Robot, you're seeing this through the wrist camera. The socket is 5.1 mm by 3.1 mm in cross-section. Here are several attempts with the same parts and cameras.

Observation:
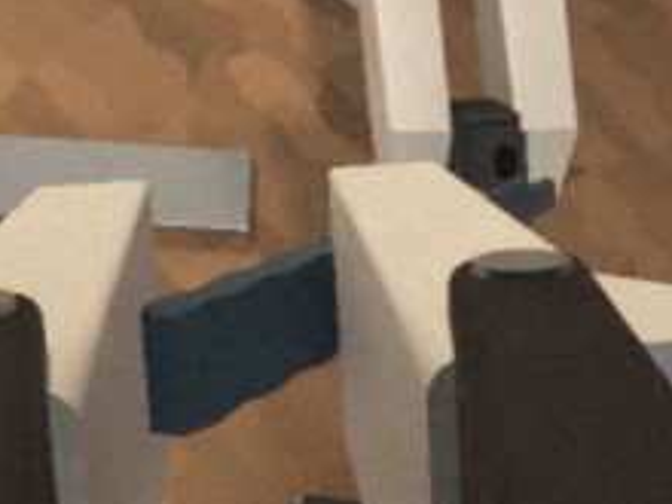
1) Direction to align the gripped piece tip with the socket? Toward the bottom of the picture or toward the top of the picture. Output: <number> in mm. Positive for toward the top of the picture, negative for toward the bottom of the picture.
+1.0
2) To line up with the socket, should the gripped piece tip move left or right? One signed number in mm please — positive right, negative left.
-1.0
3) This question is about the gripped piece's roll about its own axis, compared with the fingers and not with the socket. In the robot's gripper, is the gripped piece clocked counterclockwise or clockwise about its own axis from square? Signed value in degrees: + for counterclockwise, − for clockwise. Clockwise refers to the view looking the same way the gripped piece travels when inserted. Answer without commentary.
-1
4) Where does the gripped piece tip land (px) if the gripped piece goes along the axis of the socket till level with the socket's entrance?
(513,169)
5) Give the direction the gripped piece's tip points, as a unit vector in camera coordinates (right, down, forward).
[0.42, -0.17, 0.89]

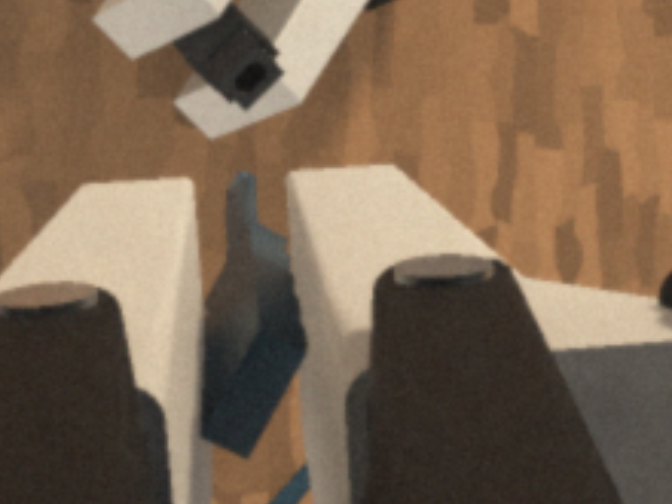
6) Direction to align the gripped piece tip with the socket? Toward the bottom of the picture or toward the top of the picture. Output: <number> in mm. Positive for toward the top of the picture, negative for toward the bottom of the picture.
+6.9
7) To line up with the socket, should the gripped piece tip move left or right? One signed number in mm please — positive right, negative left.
+7.5
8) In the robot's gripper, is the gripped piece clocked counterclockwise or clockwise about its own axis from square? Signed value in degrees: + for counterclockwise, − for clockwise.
-32
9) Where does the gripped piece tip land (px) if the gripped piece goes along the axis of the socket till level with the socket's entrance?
(202,128)
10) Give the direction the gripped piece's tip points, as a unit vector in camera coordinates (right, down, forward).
[-0.11, -0.19, 0.97]
